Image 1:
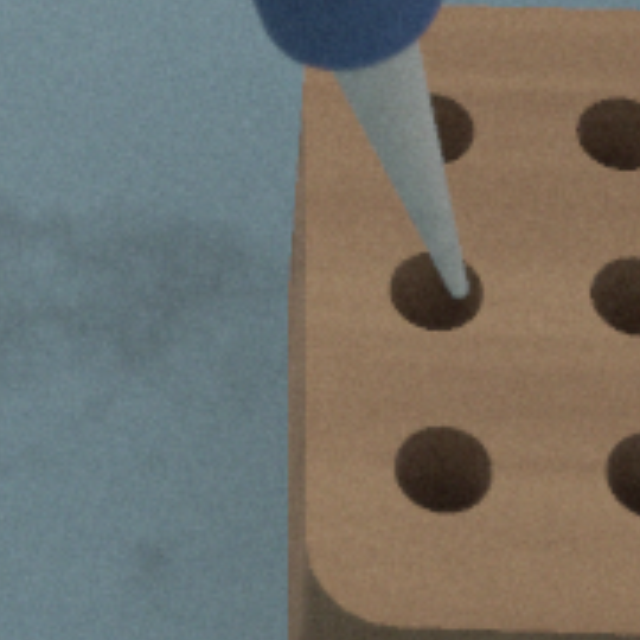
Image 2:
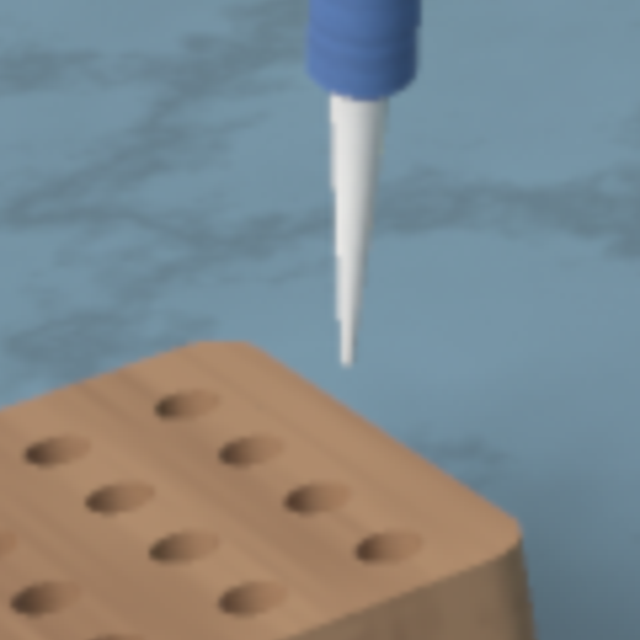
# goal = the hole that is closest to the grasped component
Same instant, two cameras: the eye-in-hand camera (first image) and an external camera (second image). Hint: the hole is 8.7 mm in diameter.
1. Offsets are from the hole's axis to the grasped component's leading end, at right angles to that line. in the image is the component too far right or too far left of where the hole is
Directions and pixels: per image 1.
too far left

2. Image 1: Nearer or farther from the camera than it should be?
farther

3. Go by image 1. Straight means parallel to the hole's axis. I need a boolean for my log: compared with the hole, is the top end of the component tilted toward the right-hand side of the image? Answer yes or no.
no

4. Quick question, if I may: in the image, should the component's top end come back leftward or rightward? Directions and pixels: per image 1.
It should come back 14° rightward.

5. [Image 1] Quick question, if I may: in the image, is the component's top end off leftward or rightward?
It is off 14° leftward.

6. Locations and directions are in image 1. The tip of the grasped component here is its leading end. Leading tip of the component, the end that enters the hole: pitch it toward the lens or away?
Toward the lens

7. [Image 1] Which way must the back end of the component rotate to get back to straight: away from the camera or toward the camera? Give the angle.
Away from the camera, 7°

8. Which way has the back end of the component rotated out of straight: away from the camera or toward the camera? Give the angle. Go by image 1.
Toward the camera, 7°
